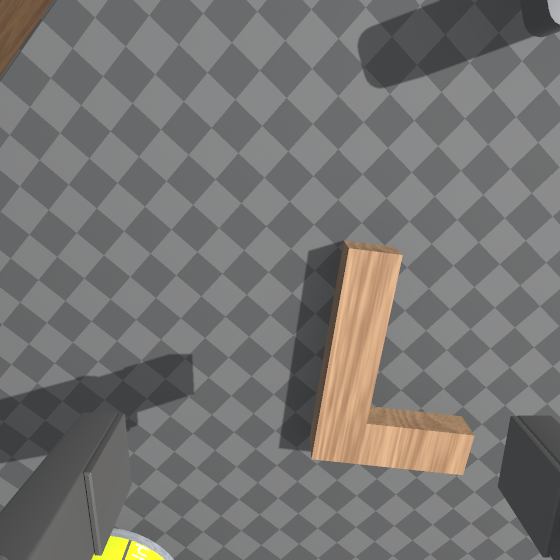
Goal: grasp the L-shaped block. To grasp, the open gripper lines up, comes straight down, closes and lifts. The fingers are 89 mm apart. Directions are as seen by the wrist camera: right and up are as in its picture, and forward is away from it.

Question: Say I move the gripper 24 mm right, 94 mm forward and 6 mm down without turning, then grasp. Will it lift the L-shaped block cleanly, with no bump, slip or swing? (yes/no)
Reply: yes

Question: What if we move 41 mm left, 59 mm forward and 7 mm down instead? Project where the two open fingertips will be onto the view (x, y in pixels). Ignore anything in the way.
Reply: (72, 408) and (313, 409)
